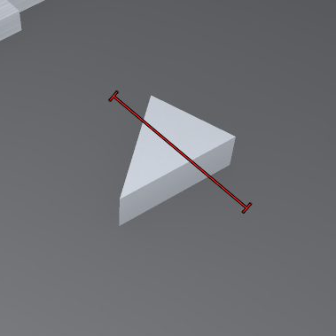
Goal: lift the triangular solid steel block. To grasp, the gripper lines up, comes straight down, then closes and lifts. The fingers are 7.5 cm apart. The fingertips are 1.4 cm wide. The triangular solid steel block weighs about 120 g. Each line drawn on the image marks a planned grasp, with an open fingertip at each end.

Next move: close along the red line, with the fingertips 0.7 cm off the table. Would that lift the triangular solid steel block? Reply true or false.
true
